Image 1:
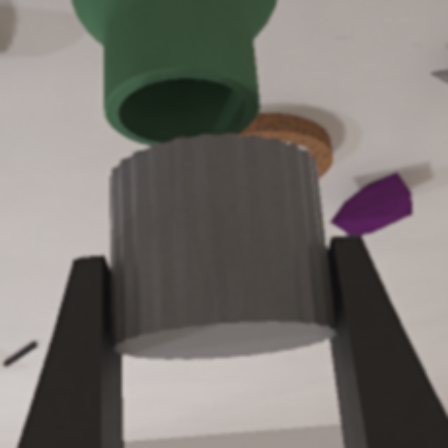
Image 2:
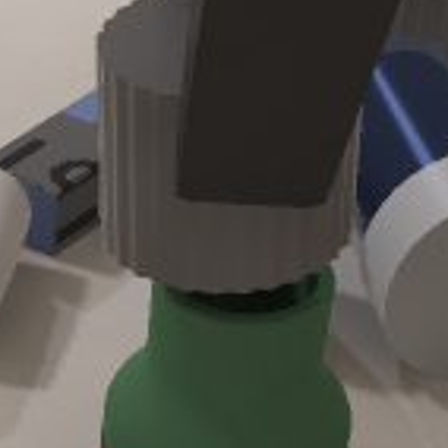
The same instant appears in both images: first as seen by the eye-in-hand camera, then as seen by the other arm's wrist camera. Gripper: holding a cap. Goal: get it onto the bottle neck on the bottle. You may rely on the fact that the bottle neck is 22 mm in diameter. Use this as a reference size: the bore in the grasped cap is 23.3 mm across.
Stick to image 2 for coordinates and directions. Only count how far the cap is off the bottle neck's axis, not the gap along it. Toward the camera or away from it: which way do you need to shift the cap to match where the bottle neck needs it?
Away
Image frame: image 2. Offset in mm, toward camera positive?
4.1 mm
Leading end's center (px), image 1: (213, 177)
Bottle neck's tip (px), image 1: (183, 113)
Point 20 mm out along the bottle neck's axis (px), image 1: (190, 247)
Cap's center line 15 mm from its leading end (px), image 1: (221, 281)
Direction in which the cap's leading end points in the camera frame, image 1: [-0.07, -0.94, 0.32]
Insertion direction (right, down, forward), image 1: [-0.08, -0.91, 0.40]
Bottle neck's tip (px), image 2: (244, 271)
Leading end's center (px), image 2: (225, 225)
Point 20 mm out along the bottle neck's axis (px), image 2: (263, 119)
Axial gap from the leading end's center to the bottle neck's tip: 8.5 mm
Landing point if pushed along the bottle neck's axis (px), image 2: (218, 288)
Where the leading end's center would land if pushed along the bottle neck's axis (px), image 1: (209, 123)
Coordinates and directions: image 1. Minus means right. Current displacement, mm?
-3.7 mm
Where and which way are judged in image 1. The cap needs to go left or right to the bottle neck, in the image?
Left
